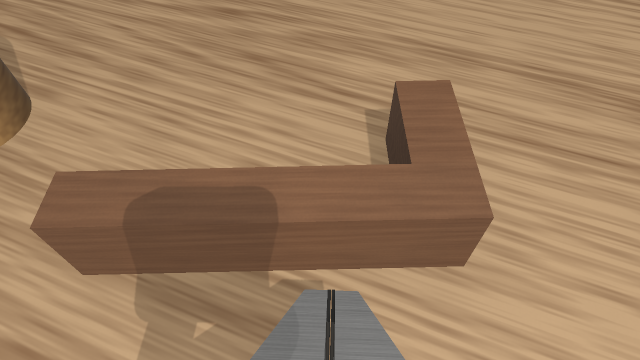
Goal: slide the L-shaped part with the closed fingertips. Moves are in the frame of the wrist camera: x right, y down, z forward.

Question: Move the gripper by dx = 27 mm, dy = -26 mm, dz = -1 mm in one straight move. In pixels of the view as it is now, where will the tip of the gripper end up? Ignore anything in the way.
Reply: (430, 223)

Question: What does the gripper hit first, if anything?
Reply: Nothing
